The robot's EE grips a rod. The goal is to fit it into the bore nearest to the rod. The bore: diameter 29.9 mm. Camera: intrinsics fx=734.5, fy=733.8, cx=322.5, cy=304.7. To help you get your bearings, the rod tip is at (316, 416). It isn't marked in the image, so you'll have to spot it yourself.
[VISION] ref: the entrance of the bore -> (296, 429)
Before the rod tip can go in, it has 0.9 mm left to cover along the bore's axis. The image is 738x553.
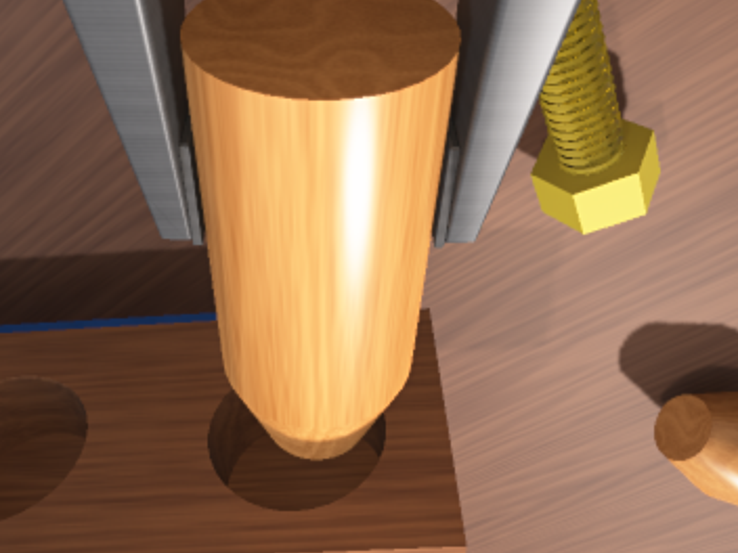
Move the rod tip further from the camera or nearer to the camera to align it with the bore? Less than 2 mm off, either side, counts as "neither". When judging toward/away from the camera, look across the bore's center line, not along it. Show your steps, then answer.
Tip at (316, 416), bore at (296, 429)
Gap along the axis ≈ 0.9 mm
Pushed straight in, it lands at (317, 419)
Its miss has a component of 7.2 px further from the camera
Scale that way ≈ 4.92 px/mm
Offset = 7.2 / 4.92 = 1.5 mm
=> neither
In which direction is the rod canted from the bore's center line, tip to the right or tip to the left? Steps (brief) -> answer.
Tip at (316, 416)
50 mm back along its center line: (319, 168)
If it were straight, that would be at (283, 169)
The difference has a component of 35.3 px to the right
At about 8.39 px/mm, that's 35.3 / 8.39 = 4.2 mm
Its rear end leans asin(4.2 / 50) = 5° that way, so its tip points to the left
=> left
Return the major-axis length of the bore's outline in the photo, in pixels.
179 px
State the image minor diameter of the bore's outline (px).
148 px
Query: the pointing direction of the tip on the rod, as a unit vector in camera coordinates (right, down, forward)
[-0.01, 0.70, 0.72]
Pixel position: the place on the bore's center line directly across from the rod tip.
(296, 426)
